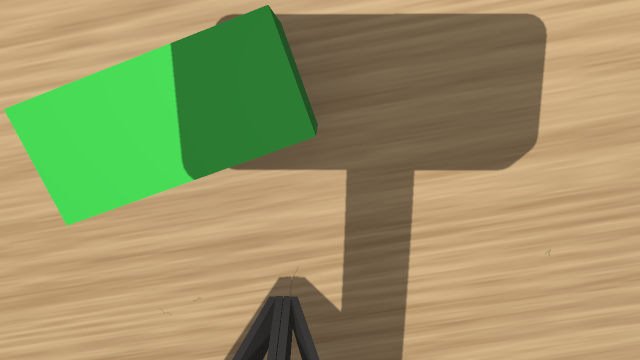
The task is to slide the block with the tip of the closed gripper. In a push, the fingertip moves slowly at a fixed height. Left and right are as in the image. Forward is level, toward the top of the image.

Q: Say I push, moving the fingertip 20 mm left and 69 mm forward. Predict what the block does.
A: It slides, and turns counterclockwise by about 55° (seen from above).
